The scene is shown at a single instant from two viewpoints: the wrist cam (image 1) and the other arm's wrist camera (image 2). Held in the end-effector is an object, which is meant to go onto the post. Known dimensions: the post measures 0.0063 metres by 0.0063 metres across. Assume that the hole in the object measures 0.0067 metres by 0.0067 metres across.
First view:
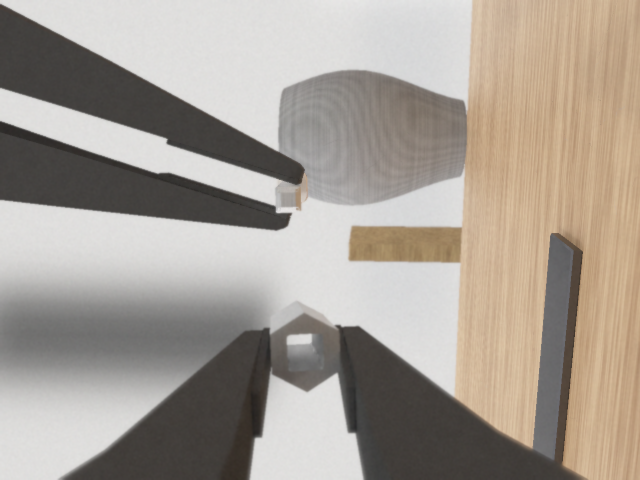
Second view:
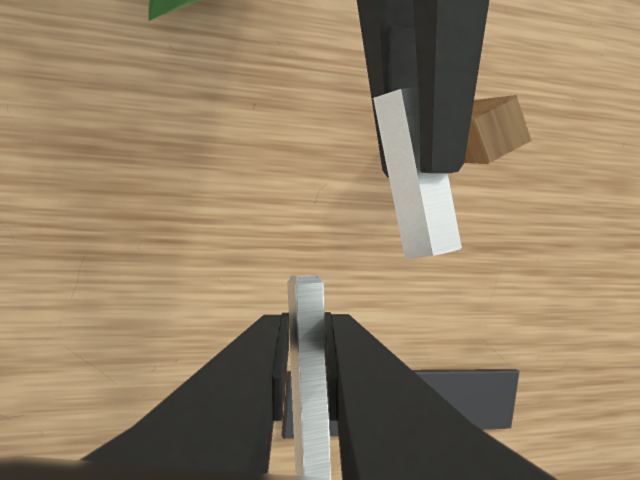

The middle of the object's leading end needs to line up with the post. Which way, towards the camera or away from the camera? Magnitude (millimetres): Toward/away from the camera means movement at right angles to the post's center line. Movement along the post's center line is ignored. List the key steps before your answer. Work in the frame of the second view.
Leading end at [433, 252], post at [304, 275]
Gap along the axis ≈ 2.9 mm
Pushed straight on, it lands at [433, 264]
Its miss has a component of 6.7 px away from the camera
Scale that way ≈ 0.47 px/mm
Offset = 6.7 / 0.47 = 14.3 mm
Final answer: Towards, 14.3 mm

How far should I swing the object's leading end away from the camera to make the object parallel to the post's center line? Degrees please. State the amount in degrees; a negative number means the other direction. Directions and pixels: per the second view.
-1

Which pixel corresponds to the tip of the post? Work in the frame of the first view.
[288, 199]

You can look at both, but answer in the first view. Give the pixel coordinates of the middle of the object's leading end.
[297, 330]

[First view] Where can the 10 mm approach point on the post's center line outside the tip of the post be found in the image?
[287, 202]

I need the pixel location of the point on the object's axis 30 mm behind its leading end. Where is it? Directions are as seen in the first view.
[303, 347]

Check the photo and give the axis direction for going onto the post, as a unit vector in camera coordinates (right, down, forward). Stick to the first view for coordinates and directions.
[-0.04, -0.12, 0.99]

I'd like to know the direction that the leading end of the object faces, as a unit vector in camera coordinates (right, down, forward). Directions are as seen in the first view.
[-0.08, 0.03, 1.00]

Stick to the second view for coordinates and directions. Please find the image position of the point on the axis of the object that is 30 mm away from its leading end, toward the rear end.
[408, 125]

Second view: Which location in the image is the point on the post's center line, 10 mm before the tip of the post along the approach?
[302, 229]

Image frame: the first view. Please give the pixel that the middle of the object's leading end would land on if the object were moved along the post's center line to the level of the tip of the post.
[297, 327]

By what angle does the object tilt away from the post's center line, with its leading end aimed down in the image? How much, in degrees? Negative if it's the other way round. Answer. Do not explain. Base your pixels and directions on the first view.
+9

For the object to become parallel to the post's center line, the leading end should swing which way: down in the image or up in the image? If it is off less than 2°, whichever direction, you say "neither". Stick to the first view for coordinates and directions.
Up
